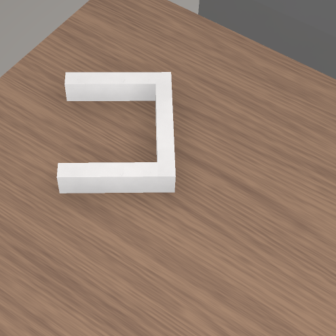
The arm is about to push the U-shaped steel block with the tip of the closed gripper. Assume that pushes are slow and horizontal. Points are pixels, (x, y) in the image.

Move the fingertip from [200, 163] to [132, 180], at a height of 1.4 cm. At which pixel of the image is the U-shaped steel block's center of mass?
[132, 129]

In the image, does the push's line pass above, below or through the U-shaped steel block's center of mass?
Below it

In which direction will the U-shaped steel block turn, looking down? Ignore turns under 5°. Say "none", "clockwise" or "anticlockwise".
clockwise
